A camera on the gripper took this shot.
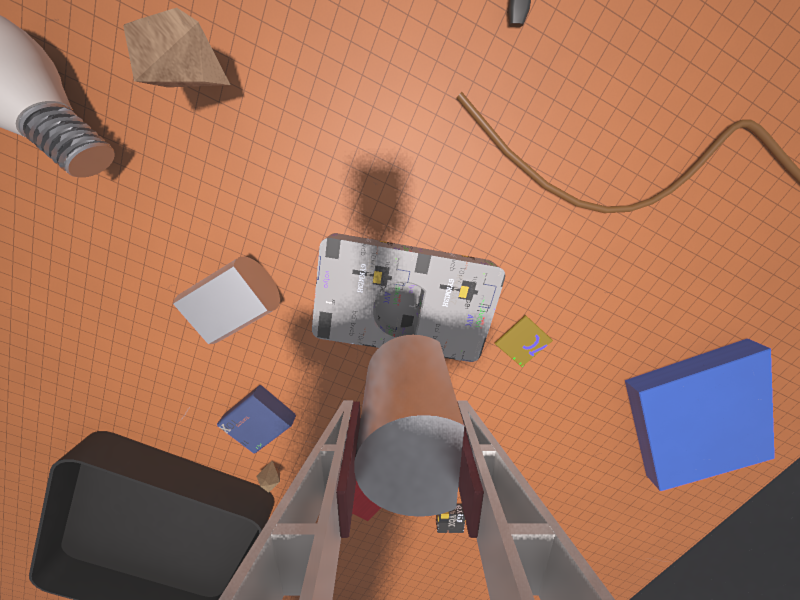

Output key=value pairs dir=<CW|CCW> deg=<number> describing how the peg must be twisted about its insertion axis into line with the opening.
dir=CW deg=10

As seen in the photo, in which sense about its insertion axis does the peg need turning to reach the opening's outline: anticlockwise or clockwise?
clockwise

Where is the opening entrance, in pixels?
(402, 311)

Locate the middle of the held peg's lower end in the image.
(412, 375)

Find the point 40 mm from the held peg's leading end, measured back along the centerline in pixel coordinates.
(419, 448)

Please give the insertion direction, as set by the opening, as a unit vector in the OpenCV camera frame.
[0.00, -0.34, 0.94]

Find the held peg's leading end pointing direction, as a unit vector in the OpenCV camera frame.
[0.00, -0.34, 0.94]

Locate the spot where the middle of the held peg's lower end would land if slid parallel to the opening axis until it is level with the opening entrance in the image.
(406, 311)

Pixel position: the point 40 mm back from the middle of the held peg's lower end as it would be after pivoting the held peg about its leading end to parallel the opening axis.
(419, 448)
